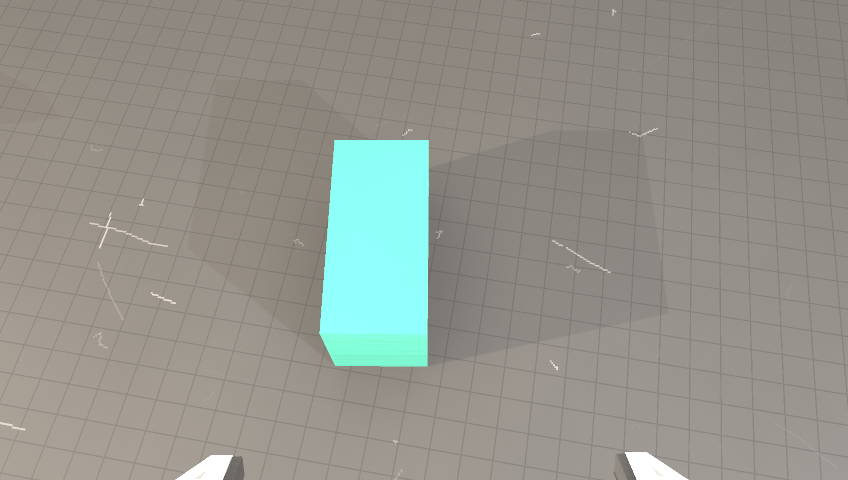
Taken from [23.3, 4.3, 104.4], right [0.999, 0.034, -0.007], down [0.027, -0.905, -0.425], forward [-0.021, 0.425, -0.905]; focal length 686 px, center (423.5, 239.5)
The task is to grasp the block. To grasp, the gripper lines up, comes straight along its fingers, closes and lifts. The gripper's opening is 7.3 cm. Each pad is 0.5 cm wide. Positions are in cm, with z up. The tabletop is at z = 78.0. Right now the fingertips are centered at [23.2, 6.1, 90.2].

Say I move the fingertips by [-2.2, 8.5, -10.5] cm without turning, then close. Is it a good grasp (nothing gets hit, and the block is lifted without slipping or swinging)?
Yes
